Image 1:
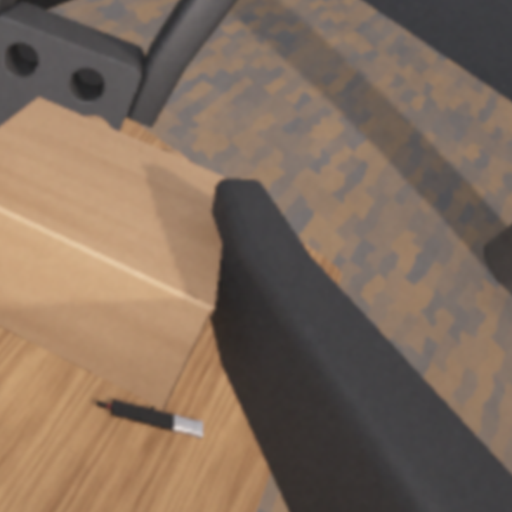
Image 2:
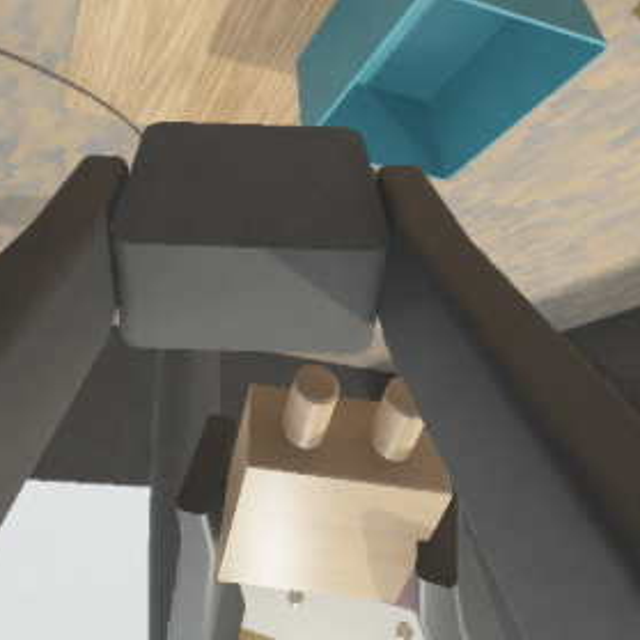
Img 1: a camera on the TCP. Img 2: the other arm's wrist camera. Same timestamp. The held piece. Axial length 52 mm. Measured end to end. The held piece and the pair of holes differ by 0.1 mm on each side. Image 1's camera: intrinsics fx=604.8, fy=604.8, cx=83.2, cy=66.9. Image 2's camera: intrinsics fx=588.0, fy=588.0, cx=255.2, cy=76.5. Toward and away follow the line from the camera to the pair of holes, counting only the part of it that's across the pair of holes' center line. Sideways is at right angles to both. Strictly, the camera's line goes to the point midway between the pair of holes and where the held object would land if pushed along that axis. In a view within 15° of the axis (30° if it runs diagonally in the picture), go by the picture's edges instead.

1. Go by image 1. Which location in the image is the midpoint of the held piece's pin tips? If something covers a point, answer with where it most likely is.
[130, 149]
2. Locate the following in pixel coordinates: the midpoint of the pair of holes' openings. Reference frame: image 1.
[53, 73]
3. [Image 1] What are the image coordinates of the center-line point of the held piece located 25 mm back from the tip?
[101, 201]
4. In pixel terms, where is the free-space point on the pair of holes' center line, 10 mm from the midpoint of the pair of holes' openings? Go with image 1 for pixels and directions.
[44, 86]
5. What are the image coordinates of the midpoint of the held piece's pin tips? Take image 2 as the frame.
[363, 388]
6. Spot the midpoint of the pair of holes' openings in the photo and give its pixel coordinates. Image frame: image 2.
[242, 307]
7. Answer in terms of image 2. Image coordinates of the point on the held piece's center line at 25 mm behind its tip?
[332, 472]
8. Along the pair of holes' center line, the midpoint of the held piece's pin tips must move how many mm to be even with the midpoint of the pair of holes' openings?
21.1 mm
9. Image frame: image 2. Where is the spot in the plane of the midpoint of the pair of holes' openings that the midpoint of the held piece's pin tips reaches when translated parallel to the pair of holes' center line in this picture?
[378, 303]
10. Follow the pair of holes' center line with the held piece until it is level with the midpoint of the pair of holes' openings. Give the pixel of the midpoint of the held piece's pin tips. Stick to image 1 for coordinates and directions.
[137, 112]
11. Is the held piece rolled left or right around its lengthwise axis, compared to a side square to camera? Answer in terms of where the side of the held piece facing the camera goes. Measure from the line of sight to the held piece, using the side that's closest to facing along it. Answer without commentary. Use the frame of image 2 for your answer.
Right
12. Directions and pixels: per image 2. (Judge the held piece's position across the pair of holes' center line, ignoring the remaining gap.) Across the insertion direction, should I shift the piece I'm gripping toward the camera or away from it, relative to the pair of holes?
I should shift it toward the camera.
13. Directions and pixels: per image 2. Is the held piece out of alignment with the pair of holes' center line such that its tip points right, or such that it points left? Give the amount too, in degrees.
7.7 deg right
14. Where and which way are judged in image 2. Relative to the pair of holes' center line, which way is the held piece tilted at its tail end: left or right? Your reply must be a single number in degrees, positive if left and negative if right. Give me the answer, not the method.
+7.7
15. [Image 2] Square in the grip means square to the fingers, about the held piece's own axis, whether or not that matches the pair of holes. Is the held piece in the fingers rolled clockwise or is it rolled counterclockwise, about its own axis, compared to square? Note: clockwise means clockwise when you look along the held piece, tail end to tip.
Clockwise
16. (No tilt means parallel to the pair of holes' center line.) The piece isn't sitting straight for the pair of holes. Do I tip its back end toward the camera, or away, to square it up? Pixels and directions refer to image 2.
Away
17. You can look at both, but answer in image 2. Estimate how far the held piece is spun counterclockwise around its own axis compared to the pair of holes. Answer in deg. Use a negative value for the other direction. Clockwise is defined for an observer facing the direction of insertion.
+1.1
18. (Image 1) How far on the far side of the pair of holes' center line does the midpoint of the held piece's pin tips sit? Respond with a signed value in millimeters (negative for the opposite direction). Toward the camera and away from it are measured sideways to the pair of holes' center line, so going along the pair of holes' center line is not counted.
+1.4
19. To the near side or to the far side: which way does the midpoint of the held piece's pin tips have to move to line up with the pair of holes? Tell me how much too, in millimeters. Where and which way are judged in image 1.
1.4 mm to the near side
